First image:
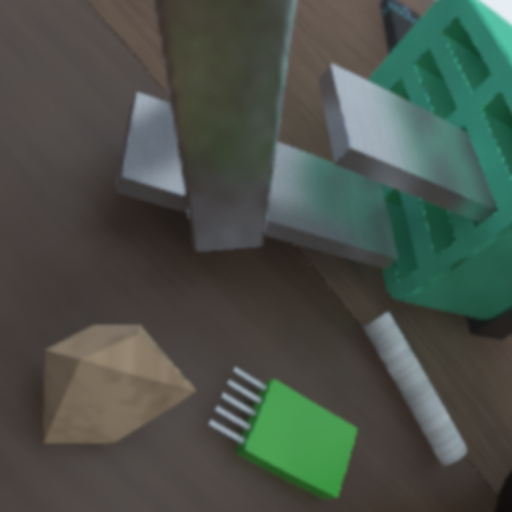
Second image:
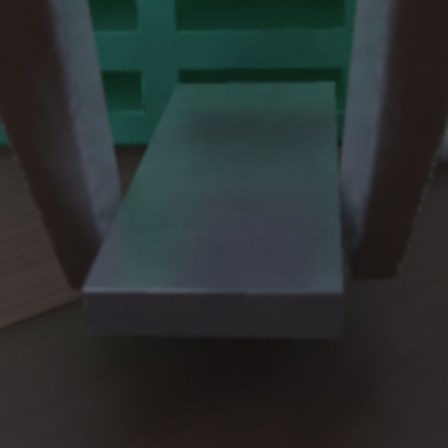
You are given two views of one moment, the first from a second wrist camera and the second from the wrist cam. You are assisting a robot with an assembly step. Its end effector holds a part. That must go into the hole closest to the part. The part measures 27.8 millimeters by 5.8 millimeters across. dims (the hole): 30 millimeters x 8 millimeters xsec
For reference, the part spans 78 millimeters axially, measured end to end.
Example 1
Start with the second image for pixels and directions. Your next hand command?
It's lined up and straight, so guide it straight in.
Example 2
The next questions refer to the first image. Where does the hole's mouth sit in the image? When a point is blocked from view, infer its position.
(398, 231)
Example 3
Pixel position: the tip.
(383, 223)
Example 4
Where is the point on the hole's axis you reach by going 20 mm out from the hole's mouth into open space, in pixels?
(347, 214)
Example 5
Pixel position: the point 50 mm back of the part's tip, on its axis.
(232, 173)
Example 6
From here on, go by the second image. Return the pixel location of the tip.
(255, 98)
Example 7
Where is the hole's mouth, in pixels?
(261, 90)
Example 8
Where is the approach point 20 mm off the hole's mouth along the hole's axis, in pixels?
(254, 125)
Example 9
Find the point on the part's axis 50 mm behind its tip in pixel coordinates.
(233, 210)
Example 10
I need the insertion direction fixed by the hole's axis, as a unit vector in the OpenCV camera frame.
[0.09, -0.45, 0.89]
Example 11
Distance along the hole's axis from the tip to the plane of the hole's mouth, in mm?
6.8 mm
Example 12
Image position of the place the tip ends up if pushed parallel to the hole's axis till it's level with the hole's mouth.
(258, 87)
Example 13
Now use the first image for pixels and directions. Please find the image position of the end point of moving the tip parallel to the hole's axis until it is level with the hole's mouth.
(399, 229)
